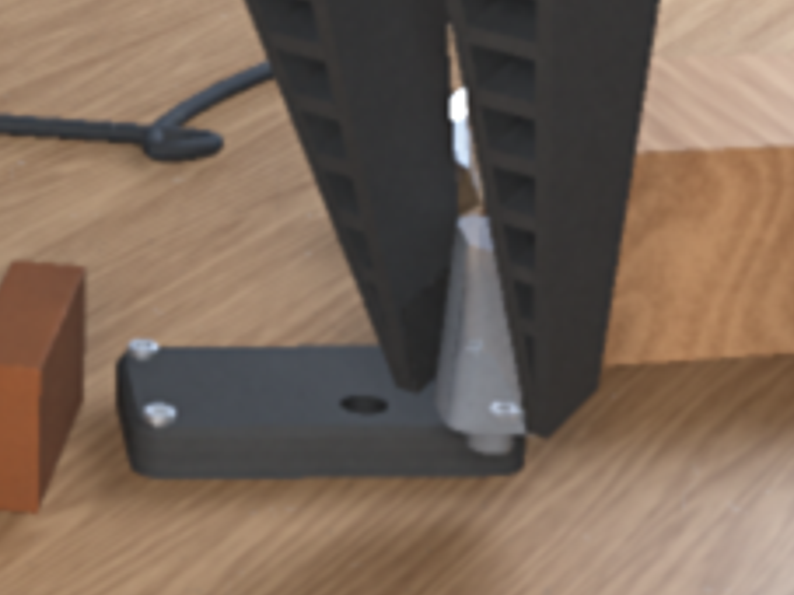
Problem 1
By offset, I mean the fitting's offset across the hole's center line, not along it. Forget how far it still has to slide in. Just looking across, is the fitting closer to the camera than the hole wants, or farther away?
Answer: closer
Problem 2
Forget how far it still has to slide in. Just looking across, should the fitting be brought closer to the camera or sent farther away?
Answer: farther away
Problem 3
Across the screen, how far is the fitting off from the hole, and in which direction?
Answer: 25.1 mm to the right
